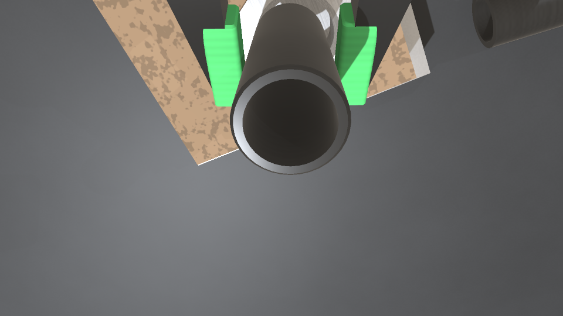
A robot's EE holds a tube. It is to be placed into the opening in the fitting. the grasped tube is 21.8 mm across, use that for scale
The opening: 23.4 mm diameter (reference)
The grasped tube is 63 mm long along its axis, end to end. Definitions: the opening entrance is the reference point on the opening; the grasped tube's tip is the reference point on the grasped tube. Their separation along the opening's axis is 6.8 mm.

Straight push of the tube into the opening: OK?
Not yet. Move the tube 3 mm right. Then guide it straight in.
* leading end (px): (289, 40)
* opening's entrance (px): (298, 35)
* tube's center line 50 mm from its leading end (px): (290, 99)
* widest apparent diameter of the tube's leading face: 71 px
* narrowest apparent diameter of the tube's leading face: 70 px
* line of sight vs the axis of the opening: 13°
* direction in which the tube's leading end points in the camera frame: [0.01, -0.49, 0.87]
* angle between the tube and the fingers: 68°
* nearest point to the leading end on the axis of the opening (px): (299, 40)
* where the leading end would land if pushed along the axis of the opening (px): (289, 34)
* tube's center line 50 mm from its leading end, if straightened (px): (290, 99)
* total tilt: 0°
